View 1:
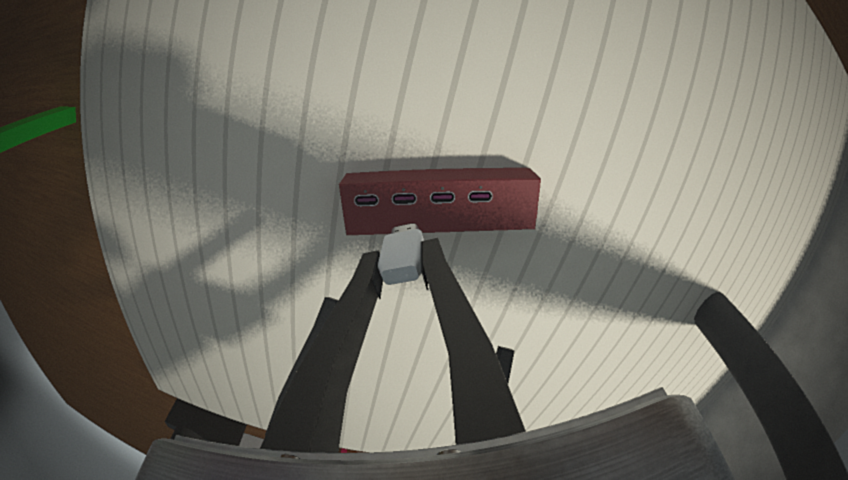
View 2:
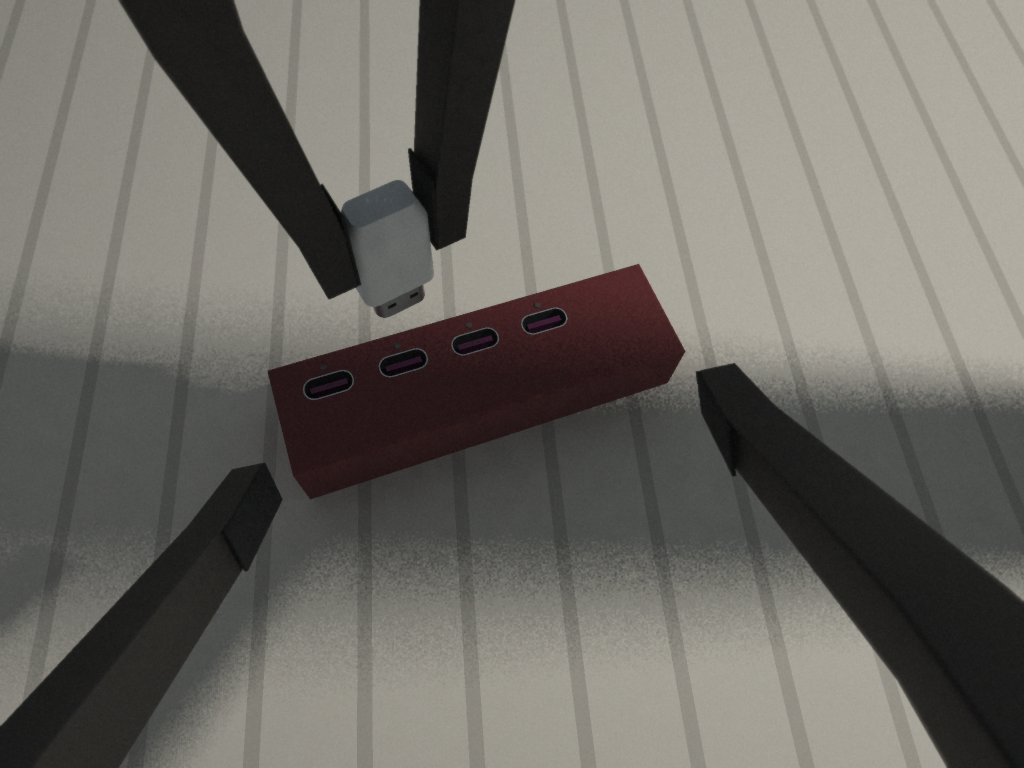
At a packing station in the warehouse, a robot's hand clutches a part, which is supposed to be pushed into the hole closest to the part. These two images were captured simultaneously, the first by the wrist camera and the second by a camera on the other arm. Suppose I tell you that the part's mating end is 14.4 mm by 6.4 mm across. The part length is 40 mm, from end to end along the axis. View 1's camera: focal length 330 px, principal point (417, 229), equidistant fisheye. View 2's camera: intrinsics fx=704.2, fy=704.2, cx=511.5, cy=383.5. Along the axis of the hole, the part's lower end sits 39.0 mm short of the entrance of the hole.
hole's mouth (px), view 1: (404, 198)
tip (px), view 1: (405, 230)
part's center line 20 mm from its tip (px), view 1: (402, 250)
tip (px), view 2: (399, 301)
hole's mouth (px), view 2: (403, 362)
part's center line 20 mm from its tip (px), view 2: (390, 257)
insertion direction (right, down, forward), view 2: [-0.05, 0.43, 0.90]
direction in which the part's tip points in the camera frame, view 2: [-0.03, 0.42, 0.91]
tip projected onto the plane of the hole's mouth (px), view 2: (411, 367)
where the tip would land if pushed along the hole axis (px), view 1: (407, 202)

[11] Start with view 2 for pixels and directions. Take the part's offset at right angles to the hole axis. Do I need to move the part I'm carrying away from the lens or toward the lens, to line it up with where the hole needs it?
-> I need to move it away from the lens.

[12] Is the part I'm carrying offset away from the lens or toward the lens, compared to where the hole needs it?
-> It's offset toward the lens.

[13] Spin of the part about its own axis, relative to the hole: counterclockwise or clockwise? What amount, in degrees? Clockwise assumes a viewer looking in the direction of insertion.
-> counterclockwise, 11 degrees

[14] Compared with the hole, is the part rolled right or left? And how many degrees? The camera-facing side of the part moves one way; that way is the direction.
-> right, 11 degrees

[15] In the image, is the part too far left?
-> No

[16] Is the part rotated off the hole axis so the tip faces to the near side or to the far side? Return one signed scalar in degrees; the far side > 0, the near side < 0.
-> 1

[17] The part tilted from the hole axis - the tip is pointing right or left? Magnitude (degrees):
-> right, 1 degree

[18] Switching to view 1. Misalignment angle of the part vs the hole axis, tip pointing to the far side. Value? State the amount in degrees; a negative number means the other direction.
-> -1

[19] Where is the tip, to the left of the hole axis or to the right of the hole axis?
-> right
